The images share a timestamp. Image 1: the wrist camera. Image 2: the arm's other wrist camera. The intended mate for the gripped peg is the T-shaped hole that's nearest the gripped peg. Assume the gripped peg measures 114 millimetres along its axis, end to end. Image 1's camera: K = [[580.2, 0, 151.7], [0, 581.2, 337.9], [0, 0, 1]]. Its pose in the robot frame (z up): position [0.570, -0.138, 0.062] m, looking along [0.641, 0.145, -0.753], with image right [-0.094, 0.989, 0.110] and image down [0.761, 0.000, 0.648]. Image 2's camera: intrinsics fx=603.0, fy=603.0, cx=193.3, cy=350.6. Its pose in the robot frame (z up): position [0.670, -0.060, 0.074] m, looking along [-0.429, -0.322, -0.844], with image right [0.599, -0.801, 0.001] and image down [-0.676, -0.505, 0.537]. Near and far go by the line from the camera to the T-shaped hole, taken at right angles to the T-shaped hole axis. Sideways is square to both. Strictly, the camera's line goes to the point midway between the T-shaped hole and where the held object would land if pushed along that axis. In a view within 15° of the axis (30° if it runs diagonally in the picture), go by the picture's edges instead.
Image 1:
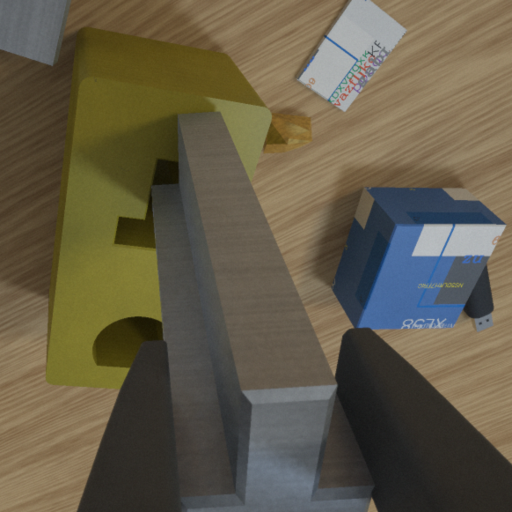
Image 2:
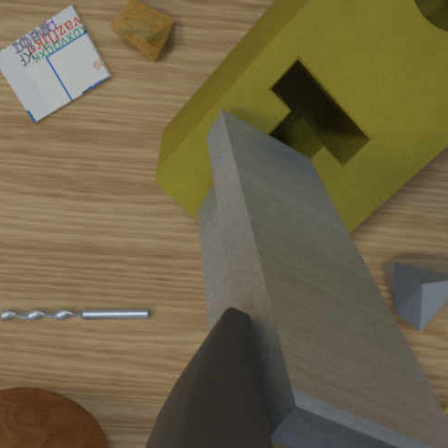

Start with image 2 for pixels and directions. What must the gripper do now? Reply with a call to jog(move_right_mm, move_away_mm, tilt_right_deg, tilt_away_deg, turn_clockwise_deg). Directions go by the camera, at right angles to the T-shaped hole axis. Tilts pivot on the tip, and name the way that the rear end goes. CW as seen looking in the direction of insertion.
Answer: jog(17.3, -2.0, 0, -5, 14)
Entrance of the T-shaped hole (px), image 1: [169, 208]
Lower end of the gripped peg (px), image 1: [198, 161]
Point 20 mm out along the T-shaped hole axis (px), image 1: [178, 242]
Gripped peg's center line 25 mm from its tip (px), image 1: [208, 197]
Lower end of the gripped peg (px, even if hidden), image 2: [239, 177]
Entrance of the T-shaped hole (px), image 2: [294, 143]
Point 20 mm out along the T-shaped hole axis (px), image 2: [305, 163]
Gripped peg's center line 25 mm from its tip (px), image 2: [248, 215]
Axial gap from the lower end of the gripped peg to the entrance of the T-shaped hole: 1.3 mm
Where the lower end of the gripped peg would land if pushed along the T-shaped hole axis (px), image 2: [239, 175]
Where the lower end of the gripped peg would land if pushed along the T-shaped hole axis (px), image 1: [197, 159]

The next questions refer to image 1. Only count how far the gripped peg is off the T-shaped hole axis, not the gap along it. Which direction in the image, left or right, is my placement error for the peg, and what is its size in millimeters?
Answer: Right, 12.7 mm
